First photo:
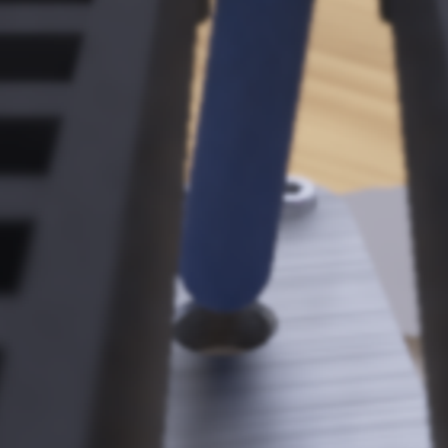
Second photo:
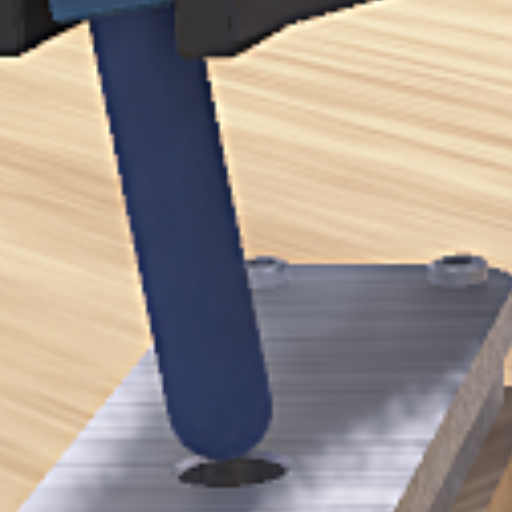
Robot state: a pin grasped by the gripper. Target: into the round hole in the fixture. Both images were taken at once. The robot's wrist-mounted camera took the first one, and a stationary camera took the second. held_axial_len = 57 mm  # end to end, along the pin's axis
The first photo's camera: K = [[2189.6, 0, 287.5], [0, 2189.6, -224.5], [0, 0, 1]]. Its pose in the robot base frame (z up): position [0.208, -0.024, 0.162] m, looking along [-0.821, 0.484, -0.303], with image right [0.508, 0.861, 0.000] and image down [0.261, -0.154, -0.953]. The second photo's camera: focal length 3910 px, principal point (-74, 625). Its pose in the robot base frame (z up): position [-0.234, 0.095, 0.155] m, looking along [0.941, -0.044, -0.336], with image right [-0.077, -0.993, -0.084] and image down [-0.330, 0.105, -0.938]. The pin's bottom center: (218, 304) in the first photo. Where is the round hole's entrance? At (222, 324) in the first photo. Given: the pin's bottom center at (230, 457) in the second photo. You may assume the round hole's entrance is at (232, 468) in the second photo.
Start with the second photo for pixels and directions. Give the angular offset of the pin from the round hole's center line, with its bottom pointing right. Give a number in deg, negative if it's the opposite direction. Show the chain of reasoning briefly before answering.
Bottom at (230, 457)
30 mm back along its center line: (156, 89)
If it were straight, that would be at (207, 86)
The difference has a component of 51.2 px left
At about 12.97 px/mm, that's 51.2 / 12.97 = 3.9 mm
Its back end leans asin(3.9 / 30) = 7° that way, so its bottom points right
Answer: 7

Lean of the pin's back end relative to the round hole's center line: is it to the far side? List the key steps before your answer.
If it were straight, the pin would be seen about 72° from end-on
It's seen about 76° from end-on
Its back end leans 76 - 72 = 4° to the far side, so its bottom points to the near side
Answer: yes

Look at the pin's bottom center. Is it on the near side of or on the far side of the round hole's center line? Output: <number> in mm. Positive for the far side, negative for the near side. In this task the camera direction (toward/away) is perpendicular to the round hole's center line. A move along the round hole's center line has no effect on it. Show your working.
The second photo: bottom at (230, 457), round hole at (232, 468)
The first photo: bottom at (218, 304), round hole at (222, 324)
Let g be the gap along the axis, d the offset away from the second photo's camera, and s the offset to the right in the second photo
s ≈ -0.1 mm
In the second photo it looks 0.9 mm out along the axis: 0.95 g + 0.3 d = 0.9
In the first photo it looks 1.7 mm out along the axis: 0.85 g - 0.49 d - 0.19 s = 1.7
Solving: g = 1.3 mm, d = -1.2 mm
Answer: -1.2
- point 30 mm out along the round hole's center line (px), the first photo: (218, 4)
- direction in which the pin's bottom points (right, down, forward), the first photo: [-0.14, 0.94, 0.30]
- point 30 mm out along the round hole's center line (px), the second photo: (210, 99)
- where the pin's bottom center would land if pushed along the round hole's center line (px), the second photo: (231, 472)
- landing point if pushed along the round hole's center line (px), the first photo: (218, 317)
